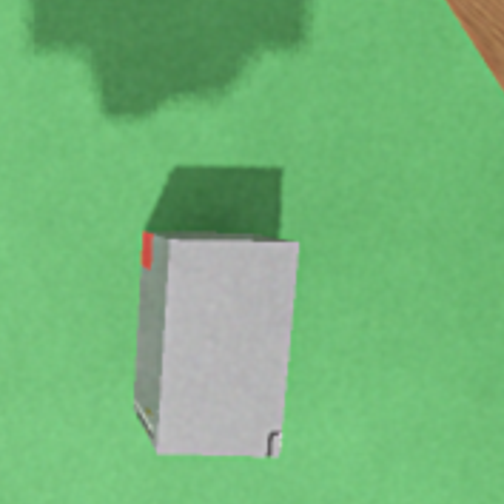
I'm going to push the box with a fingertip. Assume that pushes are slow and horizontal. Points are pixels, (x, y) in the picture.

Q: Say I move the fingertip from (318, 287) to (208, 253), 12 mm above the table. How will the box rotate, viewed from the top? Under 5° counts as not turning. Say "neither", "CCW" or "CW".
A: CCW
